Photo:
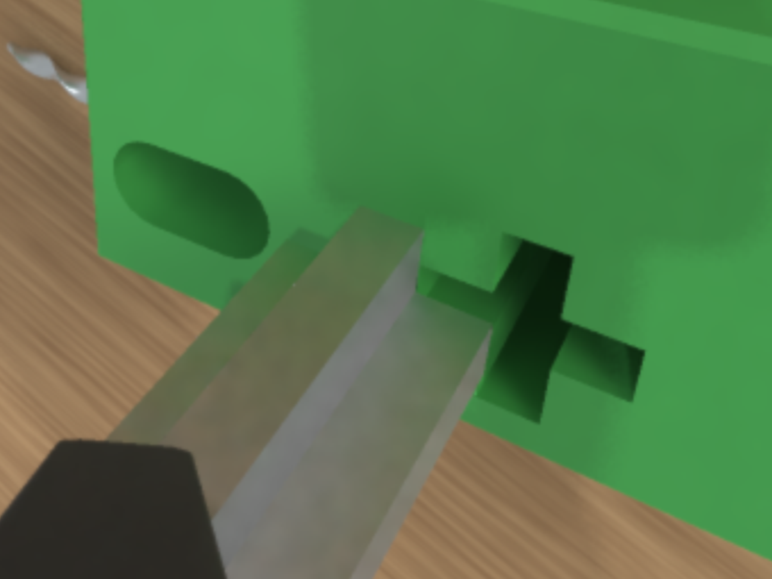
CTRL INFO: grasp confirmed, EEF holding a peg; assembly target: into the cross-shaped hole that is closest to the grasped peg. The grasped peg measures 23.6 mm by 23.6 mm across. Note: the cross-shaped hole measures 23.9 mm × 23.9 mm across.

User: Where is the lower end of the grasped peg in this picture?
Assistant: (385, 297)

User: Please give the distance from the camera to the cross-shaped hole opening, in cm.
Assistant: 12.0 cm

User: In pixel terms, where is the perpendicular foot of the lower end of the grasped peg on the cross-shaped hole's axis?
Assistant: (501, 369)

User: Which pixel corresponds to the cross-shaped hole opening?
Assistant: (521, 331)

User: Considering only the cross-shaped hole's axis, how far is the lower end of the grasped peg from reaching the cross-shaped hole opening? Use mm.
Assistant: 6.6 mm

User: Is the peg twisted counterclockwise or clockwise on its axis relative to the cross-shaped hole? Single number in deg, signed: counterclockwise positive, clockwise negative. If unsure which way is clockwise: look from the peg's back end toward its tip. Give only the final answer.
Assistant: -1

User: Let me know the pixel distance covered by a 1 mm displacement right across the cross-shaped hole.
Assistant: 10.1

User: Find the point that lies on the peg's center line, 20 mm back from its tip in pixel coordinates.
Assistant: (298, 418)

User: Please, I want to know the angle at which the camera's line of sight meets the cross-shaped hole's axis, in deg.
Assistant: 42°

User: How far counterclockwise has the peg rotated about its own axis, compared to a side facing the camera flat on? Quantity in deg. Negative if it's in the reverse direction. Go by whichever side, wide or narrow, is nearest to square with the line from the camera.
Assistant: +20

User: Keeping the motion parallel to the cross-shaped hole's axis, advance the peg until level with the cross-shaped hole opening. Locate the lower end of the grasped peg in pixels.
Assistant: (409, 264)
